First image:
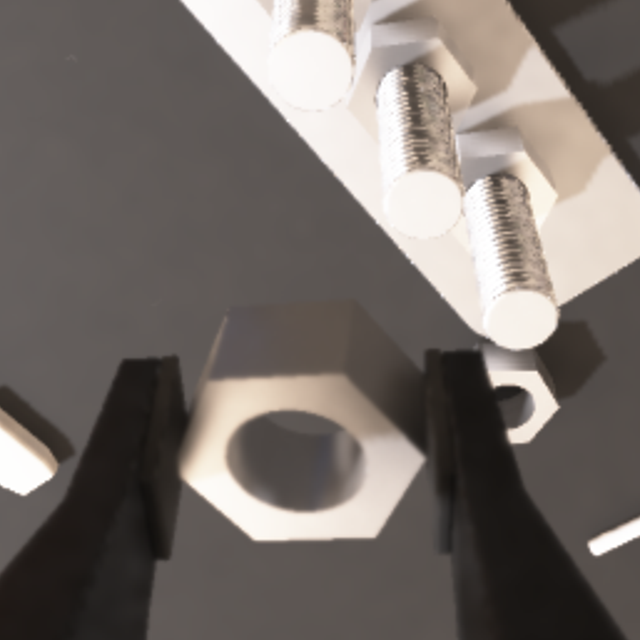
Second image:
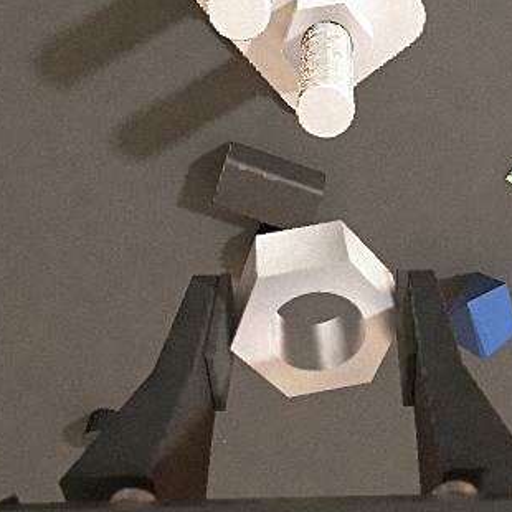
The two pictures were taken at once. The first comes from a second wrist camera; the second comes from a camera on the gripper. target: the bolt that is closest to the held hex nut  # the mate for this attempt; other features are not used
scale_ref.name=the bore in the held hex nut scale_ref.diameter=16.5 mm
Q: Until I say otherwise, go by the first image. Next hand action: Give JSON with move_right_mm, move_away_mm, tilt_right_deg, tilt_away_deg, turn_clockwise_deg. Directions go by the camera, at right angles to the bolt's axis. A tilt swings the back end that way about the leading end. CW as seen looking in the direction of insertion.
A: {"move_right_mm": -1.6, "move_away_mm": -4.5, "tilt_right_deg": 6, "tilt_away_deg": -4, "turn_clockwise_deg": 0}
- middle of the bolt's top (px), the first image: (311, 71)
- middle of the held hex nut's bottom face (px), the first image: (310, 385)
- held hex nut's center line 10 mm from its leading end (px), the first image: (300, 441)
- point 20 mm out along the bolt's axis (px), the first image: (309, 120)
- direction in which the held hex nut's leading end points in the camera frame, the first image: [0.09, -0.67, 0.74]
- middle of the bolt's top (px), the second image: (325, 112)
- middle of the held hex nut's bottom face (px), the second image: (311, 288)
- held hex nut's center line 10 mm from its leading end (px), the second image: (315, 320)
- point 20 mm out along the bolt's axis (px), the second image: (323, 146)
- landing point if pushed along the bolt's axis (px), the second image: (319, 96)
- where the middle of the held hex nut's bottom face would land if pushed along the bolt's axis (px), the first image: (319, 96)

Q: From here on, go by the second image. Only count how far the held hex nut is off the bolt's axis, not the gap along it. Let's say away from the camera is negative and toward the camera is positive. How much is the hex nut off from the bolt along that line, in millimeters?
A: +4.5 mm

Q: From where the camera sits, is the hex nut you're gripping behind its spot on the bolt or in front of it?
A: In front

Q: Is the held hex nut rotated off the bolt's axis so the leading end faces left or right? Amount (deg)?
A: 6° left

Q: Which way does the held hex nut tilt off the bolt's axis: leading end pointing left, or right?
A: left
